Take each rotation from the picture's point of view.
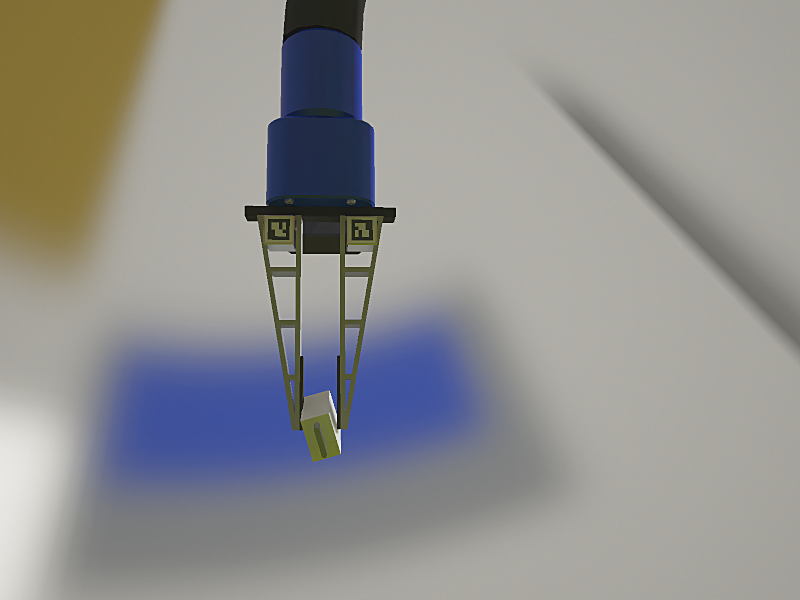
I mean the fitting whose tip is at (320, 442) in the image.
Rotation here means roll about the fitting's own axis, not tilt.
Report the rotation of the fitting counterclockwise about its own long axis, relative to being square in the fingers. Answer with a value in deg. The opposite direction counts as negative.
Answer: +15
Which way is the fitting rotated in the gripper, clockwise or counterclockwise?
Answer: counterclockwise
